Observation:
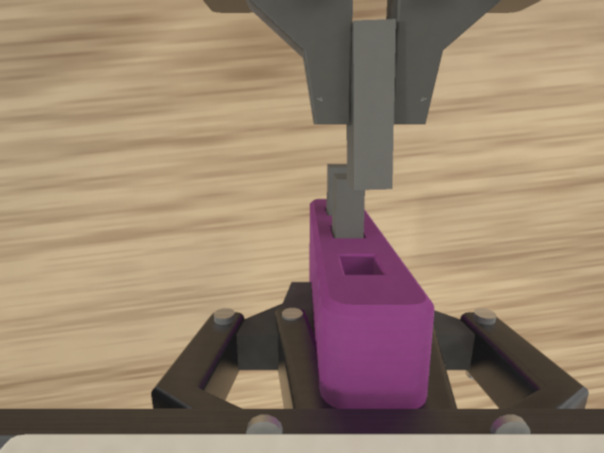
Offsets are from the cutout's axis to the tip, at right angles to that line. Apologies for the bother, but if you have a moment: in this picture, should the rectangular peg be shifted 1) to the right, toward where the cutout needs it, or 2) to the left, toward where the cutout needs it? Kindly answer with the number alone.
2

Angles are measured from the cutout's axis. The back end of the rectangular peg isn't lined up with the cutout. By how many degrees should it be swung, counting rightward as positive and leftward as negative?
+2°
